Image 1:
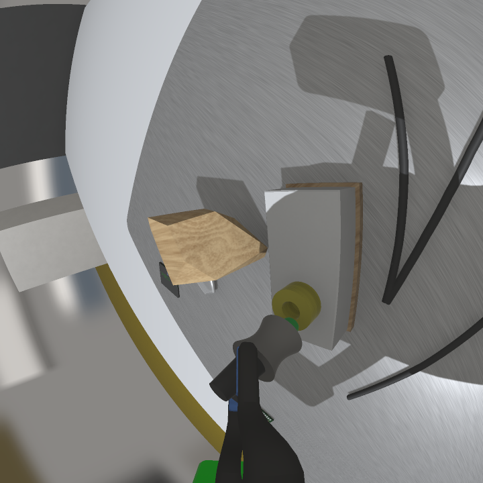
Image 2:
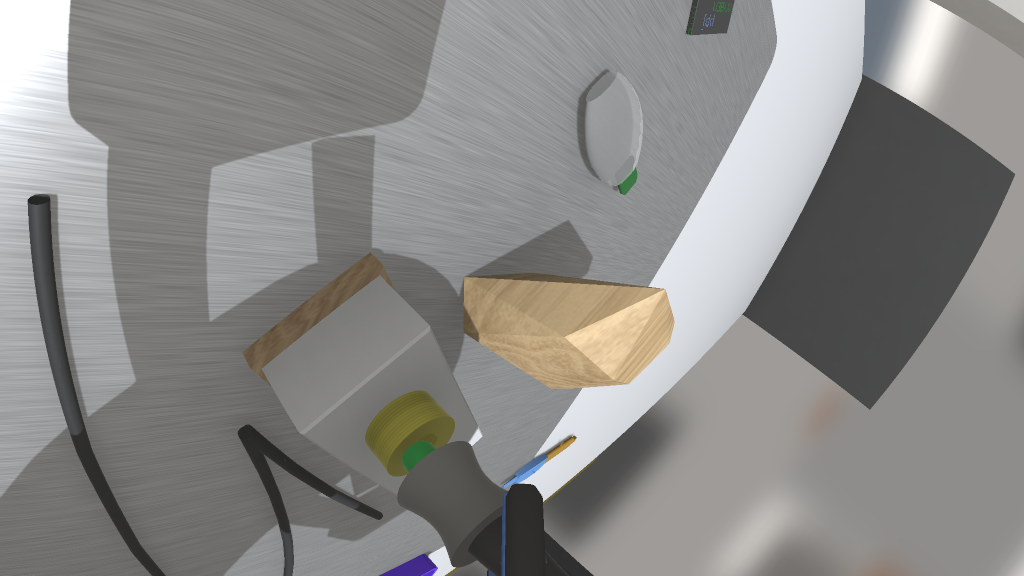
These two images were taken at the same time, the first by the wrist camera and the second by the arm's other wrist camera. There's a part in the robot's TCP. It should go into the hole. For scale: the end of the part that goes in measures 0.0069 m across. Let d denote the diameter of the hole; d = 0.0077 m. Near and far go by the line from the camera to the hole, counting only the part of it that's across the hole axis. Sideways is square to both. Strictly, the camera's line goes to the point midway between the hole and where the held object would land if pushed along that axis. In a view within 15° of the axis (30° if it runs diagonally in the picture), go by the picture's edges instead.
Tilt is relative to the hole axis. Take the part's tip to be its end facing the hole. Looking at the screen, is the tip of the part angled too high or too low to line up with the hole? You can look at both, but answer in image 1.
Too high
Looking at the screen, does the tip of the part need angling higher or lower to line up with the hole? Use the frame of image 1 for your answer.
Lower
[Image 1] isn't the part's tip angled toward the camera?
yes
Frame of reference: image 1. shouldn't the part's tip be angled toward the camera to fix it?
no
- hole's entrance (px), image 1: (290, 310)
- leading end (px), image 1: (291, 324)
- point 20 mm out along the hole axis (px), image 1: (253, 340)
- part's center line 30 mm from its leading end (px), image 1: (232, 380)
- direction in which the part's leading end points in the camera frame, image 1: [0.68, -0.35, 0.64]
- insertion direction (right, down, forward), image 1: [0.69, -0.25, 0.68]
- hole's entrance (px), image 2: (422, 447)
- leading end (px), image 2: (415, 452)
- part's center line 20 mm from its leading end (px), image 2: (486, 528)
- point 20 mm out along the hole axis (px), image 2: (491, 522)
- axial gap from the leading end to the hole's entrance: 2 mm
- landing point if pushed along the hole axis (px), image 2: (409, 446)
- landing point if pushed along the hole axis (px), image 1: (294, 321)
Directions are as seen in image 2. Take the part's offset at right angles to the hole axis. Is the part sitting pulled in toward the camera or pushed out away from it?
Pulled in toward the camera, 4 mm.
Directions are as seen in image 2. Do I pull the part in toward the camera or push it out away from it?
Push it out away from the camera, 4 mm.
